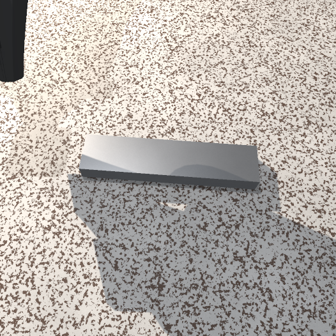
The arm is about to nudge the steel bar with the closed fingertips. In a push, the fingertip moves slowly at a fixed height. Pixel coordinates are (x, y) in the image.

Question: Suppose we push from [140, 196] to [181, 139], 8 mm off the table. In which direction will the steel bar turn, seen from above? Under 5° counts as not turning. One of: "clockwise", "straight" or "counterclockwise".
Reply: clockwise
